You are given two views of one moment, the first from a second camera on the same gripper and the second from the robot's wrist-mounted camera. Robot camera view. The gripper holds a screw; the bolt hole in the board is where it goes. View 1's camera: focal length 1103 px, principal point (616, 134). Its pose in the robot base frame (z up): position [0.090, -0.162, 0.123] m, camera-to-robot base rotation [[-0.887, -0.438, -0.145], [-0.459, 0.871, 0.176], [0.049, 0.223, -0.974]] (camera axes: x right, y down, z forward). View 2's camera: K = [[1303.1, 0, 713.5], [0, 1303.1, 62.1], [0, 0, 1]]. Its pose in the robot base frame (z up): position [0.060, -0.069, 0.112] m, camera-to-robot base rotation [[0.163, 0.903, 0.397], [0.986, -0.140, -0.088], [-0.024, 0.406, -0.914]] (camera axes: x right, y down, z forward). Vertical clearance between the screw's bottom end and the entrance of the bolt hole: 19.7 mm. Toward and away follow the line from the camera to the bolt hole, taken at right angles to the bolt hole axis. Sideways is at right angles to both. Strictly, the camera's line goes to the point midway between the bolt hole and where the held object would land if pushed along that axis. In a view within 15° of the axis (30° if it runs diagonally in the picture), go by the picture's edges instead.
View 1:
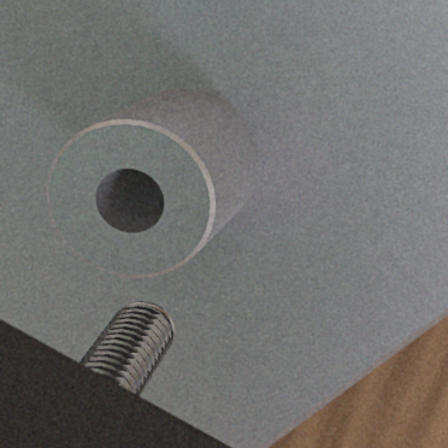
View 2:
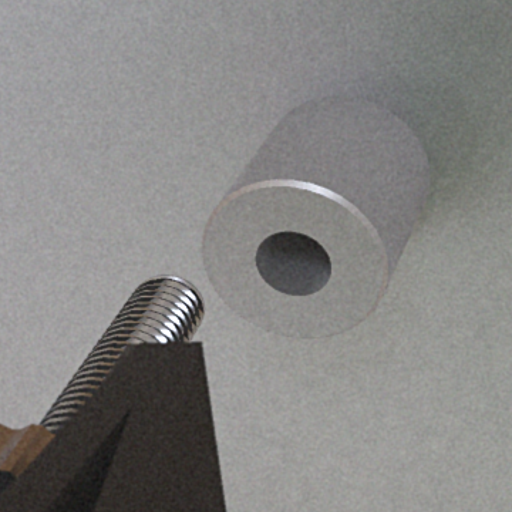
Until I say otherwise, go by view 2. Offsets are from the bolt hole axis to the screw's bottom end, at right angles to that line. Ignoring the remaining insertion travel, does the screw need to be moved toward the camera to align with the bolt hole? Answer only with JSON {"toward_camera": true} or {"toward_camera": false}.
{"toward_camera": false}
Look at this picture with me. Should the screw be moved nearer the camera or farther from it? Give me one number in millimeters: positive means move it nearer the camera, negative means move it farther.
-7 mm
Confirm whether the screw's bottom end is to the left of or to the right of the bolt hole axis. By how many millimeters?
6 mm left
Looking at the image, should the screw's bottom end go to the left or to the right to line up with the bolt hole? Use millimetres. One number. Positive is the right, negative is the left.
6
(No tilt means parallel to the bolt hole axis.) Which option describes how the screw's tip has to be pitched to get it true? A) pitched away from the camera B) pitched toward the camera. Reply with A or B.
B
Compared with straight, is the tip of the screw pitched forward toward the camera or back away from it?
The tip is pitched back away from the camera.
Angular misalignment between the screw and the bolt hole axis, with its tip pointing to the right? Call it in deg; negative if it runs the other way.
-1
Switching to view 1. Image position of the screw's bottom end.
(145, 327)
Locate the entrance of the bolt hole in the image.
(130, 200)
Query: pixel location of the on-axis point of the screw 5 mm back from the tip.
(122, 360)
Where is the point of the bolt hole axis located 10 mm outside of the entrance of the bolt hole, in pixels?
(86, 233)
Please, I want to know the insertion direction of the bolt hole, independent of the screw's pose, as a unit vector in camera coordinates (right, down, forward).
[-0.05, -0.22, 0.97]
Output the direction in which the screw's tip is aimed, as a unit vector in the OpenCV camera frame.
[-0.06, -0.33, 0.94]
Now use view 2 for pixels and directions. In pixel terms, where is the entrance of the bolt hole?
(293, 264)
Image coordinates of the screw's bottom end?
(169, 305)
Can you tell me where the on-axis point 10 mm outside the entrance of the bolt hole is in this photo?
(252, 334)
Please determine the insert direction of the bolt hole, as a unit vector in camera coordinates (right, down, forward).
[0.02, -0.41, 0.91]
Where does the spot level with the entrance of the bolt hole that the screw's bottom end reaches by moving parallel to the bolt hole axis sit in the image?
(267, 166)
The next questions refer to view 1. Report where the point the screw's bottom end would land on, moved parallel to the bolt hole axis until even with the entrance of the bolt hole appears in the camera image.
(219, 247)
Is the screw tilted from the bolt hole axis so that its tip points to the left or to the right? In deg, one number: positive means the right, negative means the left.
-1
